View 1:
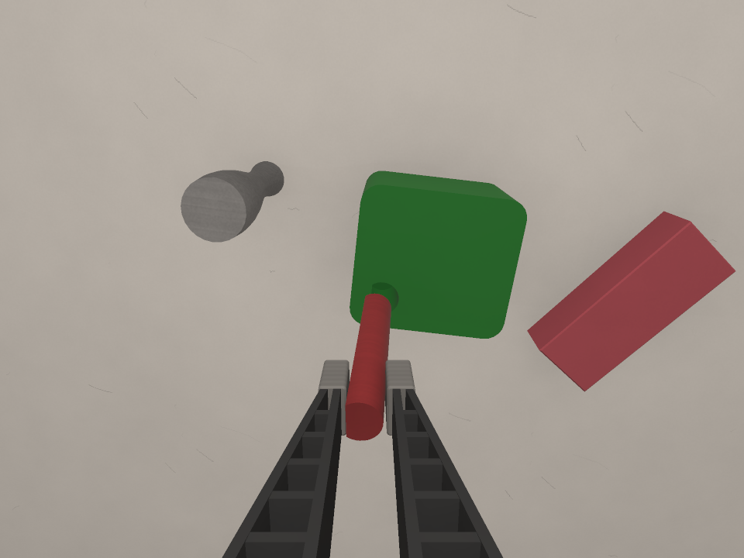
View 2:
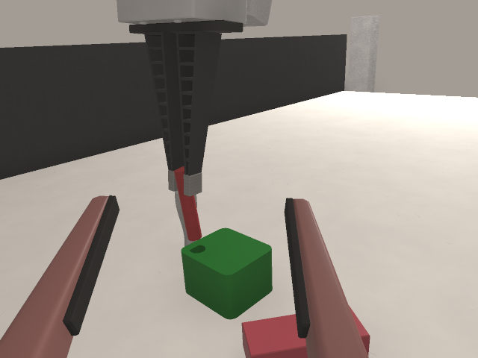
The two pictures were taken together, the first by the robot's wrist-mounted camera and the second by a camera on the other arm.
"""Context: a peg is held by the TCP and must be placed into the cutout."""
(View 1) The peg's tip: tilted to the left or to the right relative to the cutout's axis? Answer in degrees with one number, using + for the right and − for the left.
2
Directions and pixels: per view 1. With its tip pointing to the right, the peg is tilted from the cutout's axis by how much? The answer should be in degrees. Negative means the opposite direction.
2
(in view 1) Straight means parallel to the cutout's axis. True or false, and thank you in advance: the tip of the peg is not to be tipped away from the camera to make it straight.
False
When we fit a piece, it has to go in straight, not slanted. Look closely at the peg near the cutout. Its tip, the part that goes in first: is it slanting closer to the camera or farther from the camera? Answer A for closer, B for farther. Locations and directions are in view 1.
A
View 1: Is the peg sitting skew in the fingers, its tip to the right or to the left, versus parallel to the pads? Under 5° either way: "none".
none
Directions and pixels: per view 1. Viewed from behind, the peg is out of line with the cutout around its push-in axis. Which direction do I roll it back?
Clockwise
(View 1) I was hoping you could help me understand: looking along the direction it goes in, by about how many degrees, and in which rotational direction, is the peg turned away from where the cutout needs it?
6° counterclockwise
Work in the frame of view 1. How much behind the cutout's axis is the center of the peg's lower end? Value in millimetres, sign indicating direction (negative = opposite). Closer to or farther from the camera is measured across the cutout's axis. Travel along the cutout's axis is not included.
0
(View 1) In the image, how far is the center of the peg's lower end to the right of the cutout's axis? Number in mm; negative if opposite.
-2
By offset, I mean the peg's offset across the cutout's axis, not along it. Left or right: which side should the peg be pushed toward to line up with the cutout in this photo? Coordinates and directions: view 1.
right
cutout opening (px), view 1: (381, 298)
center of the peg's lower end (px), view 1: (374, 308)
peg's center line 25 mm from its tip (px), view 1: (370, 344)
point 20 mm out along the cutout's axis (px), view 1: (380, 319)
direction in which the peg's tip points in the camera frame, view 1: [0.07, -0.41, 0.91]
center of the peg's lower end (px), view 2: (194, 237)
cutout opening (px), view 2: (197, 249)
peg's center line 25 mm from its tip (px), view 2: (189, 211)
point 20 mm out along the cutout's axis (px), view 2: (195, 228)
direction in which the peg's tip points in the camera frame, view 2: [0.13, 0.92, 0.38]
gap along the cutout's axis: 11 mm
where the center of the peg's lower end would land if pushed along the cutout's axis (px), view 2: (195, 248)
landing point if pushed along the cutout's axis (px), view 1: (375, 297)
